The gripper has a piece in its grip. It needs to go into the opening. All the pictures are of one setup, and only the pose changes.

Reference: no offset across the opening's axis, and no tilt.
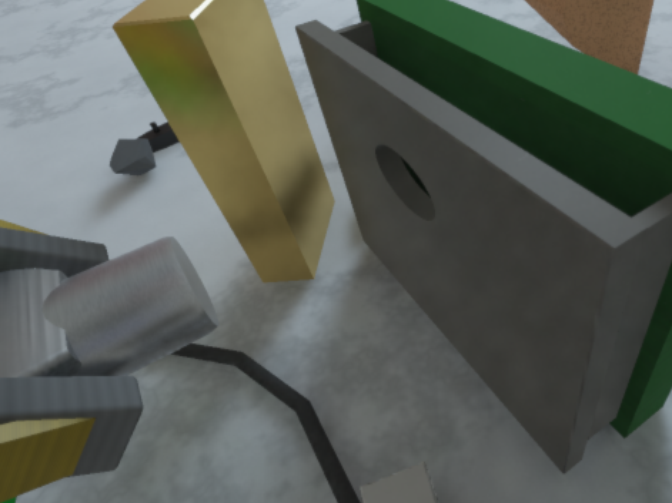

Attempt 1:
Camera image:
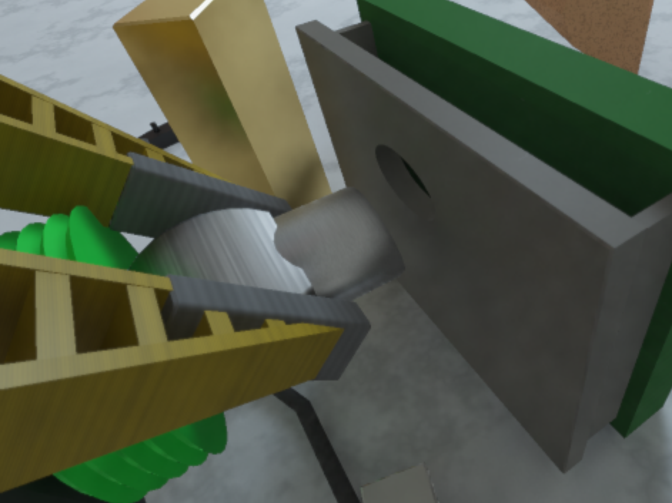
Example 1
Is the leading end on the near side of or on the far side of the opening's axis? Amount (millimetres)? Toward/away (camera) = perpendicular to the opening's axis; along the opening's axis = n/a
far side, 1.7 mm
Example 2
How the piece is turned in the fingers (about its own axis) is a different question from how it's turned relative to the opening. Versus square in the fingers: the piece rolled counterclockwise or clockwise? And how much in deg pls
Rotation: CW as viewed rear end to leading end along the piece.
clockwise, 12 degrees
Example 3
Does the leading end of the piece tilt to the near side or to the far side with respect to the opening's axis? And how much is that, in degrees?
near side, 1 degree
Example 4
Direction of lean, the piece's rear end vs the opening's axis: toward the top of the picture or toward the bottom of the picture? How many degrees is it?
up, 1 degree
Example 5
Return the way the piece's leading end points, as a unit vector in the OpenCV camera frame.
[0.83, -0.45, 0.33]

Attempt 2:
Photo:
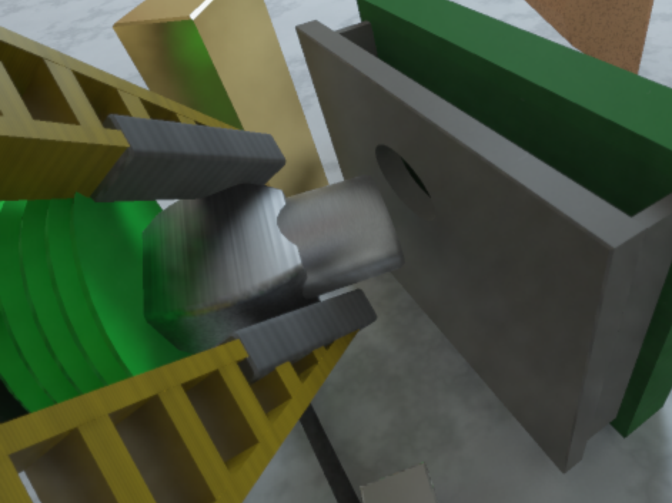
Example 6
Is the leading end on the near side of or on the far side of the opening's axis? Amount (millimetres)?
near side, 1.9 mm
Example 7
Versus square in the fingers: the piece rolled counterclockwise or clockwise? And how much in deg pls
counterclockwise, 29 degrees
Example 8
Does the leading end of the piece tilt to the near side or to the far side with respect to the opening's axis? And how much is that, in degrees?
near side, 10 degrees
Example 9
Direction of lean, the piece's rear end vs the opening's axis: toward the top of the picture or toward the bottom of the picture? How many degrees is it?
up, 8 degrees
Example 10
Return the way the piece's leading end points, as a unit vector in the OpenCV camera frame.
[0.92, -0.33, 0.20]

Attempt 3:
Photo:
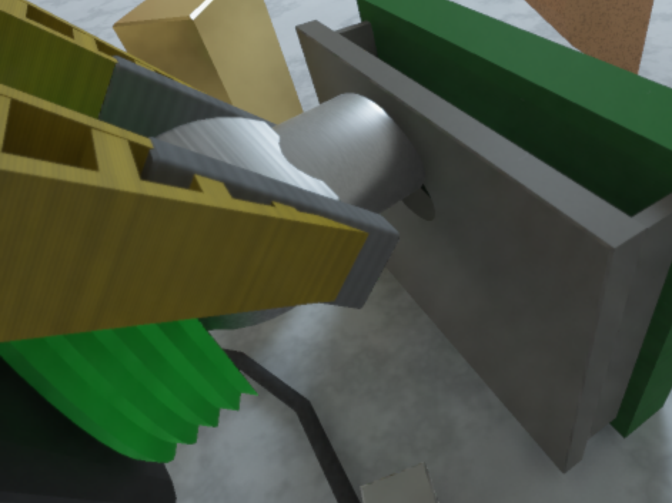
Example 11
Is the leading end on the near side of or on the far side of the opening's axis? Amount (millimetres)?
near side, 8.5 mm
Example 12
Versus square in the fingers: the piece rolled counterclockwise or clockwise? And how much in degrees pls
clockwise, 24 degrees
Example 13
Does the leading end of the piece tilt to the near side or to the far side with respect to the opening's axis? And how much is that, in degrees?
far side, 9 degrees
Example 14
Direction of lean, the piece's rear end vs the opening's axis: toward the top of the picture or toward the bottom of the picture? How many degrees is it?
down, 6 degrees
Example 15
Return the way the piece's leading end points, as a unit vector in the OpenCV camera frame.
[0.70, -0.56, 0.44]

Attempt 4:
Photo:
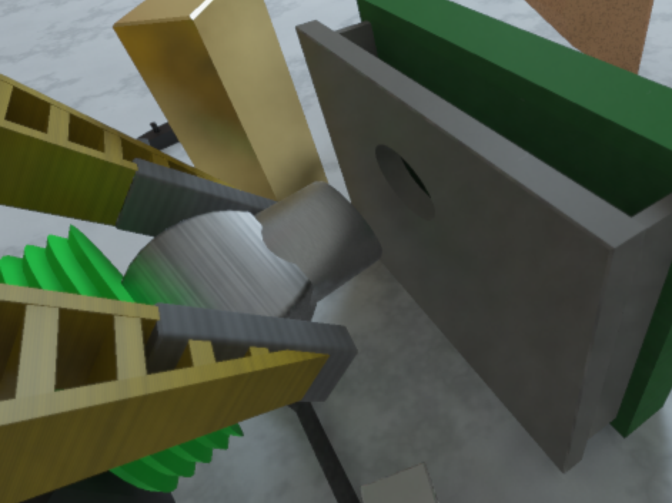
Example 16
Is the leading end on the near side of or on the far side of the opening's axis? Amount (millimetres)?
far side, 15.7 mm
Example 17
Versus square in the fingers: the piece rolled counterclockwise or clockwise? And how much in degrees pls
clockwise, 21 degrees
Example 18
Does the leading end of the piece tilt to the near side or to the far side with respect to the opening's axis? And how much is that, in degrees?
far side, 8 degrees
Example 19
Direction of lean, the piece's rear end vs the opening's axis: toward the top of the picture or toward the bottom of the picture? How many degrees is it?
down, 6 degrees
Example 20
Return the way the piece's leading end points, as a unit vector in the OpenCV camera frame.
[0.71, -0.56, 0.44]

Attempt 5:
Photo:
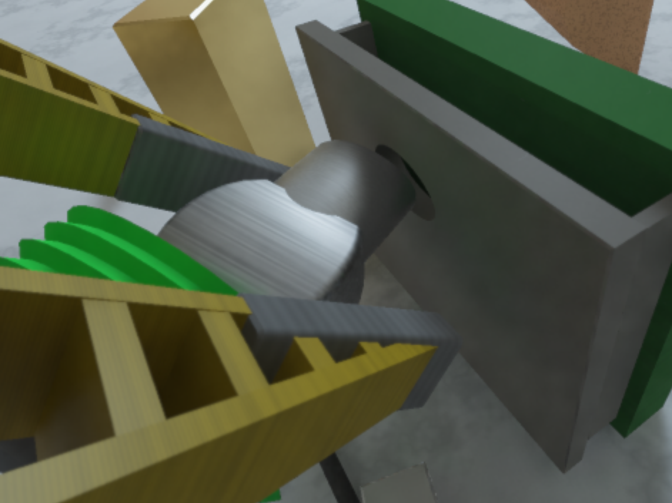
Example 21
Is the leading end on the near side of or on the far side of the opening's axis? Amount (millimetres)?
far side, 2.8 mm
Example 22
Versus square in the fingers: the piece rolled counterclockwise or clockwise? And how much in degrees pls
clockwise, 14 degrees
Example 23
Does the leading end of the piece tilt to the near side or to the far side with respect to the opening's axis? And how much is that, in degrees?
far side, 23 degrees
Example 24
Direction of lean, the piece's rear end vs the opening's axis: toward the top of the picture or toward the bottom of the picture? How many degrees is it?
down, 16 degrees
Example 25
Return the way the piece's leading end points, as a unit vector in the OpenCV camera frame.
[0.46, -0.68, 0.57]

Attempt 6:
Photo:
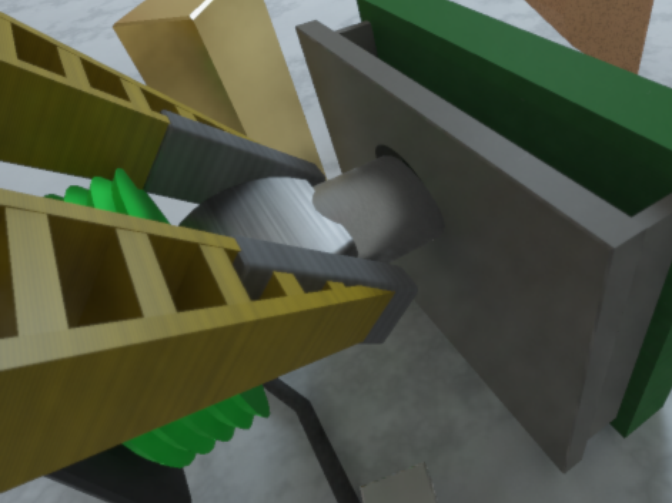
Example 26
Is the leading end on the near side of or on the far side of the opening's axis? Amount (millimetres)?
near side, 3.3 mm
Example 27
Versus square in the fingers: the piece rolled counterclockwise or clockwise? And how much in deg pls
0 degrees
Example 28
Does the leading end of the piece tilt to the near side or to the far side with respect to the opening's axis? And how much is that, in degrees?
0 degrees
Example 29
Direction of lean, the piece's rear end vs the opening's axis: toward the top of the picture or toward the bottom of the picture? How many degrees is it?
0 degrees
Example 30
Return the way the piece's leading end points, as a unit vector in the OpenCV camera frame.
[0.82, -0.47, 0.34]
